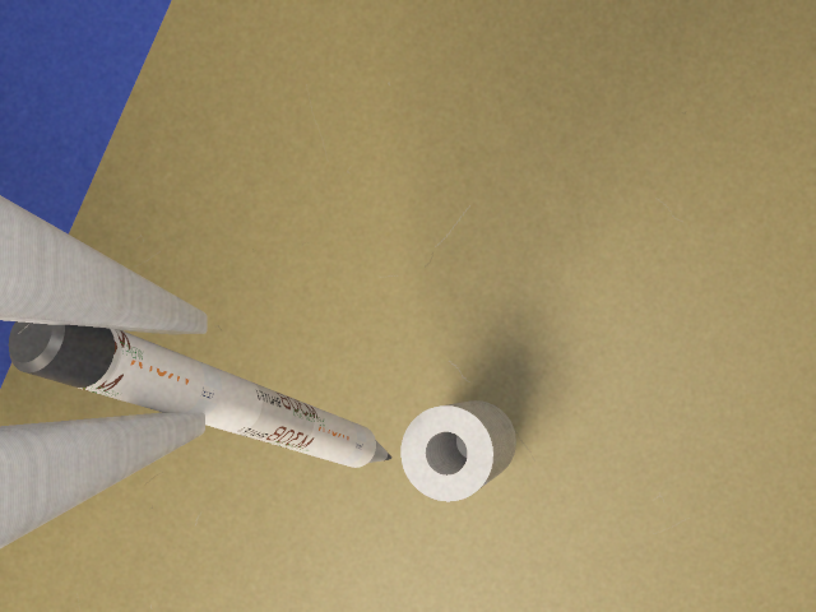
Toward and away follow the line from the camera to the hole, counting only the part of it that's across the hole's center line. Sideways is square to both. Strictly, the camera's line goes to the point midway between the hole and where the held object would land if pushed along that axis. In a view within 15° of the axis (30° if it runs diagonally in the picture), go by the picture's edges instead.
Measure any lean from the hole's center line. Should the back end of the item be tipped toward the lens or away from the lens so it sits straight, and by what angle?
Toward the lens, 3°
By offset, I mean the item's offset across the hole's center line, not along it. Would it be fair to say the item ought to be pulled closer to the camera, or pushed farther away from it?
pulled
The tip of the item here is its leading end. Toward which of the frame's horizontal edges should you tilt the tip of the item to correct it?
Toward the top edge
